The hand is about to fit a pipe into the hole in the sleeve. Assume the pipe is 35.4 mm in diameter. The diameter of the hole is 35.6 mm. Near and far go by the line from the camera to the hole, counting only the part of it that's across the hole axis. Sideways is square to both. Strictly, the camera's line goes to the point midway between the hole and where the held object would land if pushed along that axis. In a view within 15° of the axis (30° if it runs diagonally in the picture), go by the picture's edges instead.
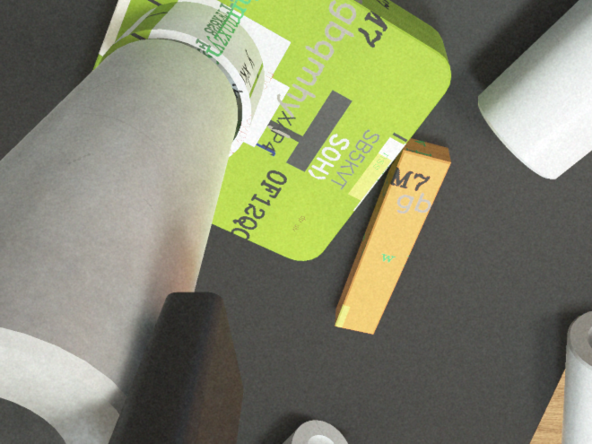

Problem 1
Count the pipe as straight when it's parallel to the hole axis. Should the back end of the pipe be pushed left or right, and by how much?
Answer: Left, 2°

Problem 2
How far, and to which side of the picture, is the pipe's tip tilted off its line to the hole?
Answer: 2° to the left

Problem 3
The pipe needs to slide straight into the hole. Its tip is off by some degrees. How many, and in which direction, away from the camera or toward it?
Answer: 8 degrees, away from the camera.

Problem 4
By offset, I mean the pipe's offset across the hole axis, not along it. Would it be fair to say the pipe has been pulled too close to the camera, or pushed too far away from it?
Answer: pulled

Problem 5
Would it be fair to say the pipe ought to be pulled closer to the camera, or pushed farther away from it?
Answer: pushed

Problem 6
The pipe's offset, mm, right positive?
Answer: -1.0 mm
